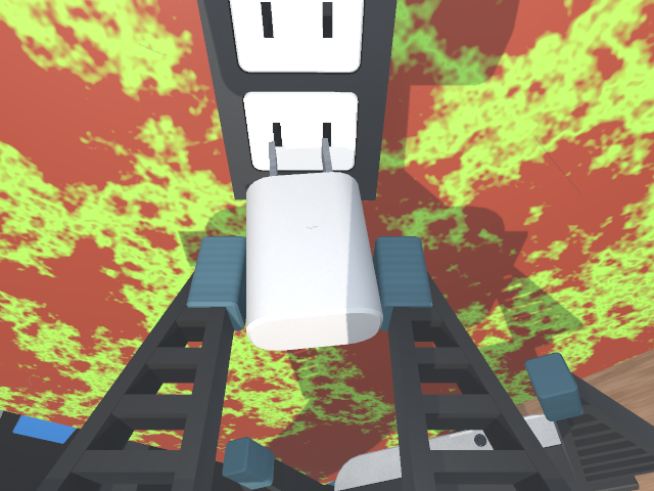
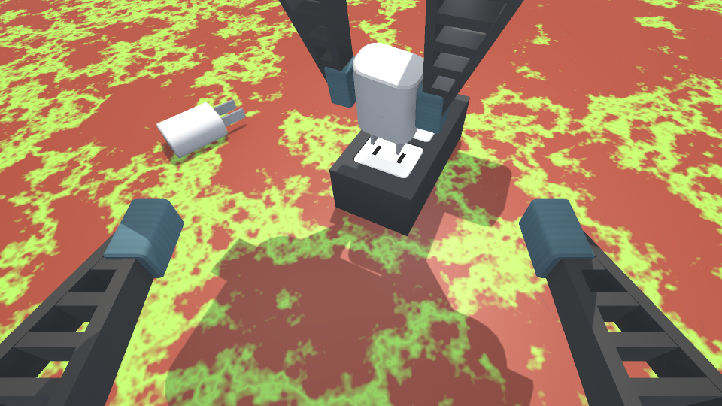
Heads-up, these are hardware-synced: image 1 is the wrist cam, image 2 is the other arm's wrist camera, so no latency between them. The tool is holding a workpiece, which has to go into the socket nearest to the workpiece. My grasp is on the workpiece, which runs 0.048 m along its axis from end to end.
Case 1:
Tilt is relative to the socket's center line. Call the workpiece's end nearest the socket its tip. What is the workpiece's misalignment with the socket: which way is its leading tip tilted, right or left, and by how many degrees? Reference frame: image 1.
Left, 7.4 degrees

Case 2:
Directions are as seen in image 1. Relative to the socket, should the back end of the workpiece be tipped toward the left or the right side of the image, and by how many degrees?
Toward the left side, 7.4 degrees

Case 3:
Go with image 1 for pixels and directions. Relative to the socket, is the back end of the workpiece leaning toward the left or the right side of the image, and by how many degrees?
Toward the right side, 7.4 degrees

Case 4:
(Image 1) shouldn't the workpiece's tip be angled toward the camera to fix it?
no

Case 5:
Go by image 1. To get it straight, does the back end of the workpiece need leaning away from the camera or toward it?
Toward the camera

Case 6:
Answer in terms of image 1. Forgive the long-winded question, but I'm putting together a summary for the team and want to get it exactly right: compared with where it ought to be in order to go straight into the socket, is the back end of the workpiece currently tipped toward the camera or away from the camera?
Away

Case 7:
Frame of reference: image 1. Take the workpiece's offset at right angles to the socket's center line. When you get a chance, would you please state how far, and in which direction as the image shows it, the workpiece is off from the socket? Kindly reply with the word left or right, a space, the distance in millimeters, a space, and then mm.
left 1 mm
